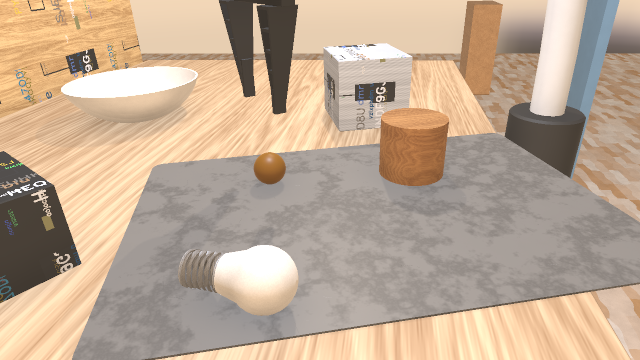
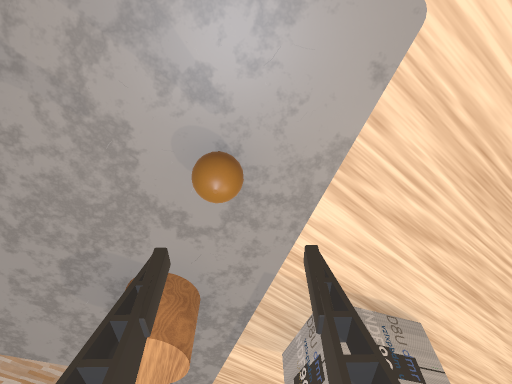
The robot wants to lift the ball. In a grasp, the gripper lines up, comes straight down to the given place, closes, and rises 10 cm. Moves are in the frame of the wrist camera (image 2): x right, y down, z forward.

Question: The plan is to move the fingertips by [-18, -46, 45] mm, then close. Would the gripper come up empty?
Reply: No

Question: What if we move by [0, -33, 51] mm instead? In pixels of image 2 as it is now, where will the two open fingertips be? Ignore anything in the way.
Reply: [191, 187] and [291, 185]

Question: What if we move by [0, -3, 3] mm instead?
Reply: [171, 248] and [303, 245]
